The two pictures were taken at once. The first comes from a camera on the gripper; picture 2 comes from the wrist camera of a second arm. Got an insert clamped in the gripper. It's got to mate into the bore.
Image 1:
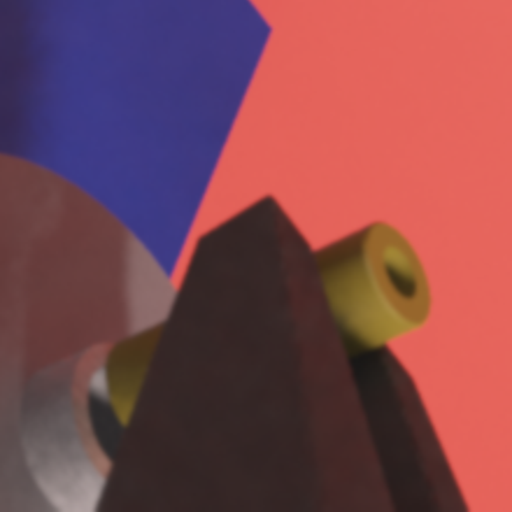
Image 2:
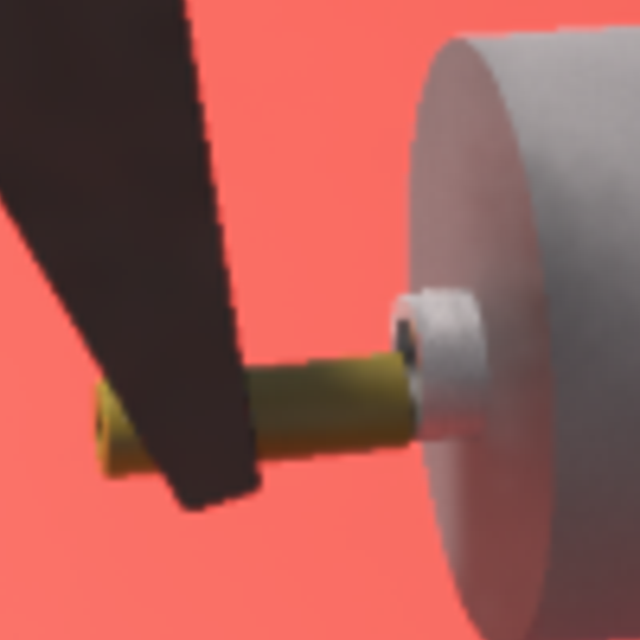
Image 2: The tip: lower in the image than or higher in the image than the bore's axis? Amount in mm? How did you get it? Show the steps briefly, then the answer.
Tip at x=400, y=400, bore at x=406, y=368
Gap along the axis ≈ 0.3 mm
Pushed straight in, it lands at x=403, y=400
Its miss has a component of 31.3 px toward the bottom of the picture
Scale that way ≈ 11.15 px/mm
Offset = 31.3 / 11.15 = 2.8 mm
=> lower, 2.8 mm
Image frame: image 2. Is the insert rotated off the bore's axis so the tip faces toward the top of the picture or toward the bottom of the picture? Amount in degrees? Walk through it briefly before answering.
Tip at x=400, y=400
20 mm back along its center line: x=182, y=422
If it were straight, that would be at x=181, y=418
The difference has a component of 4.4 px toward the bottom of the picture
At about 11.22 px/mm, that's 4.4 / 11.22 = 0.4 mm
Its tail end leans asin(0.4 / 20) = 1° that way, so its tip points toward the top of the picture
=> up, 1°
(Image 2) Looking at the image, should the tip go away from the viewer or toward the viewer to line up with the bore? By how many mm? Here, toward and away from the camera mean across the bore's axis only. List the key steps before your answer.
Image 2: tip at x=400, y=400, bore at x=406, y=368
Image 1: tip at x=139, y=390, bore at x=125, y=420
Let g be the gap along the axis, d the offset away from image 2's camera, and s the offset downward in image 2
s ≈ 2.8 mm
In image 2 it looks 0.7 mm out along the axis: 0.98 g + 0.21 d = 0.7
In image 1 it looks 2.0 mm out along the axis: 0.81 g + 0.56 d + 0.2 s = 2.0
Solving: g = 0.2 mm, d = 2.2 mm
=> toward, 2.2 mm
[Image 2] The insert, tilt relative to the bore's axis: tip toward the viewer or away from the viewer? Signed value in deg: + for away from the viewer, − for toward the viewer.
+1
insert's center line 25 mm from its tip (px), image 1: x=374, y=284
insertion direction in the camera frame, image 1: [-0.77, 0.44, 0.46]
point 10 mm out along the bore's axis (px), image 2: x=296, y=377
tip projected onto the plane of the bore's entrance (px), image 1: x=137, y=391
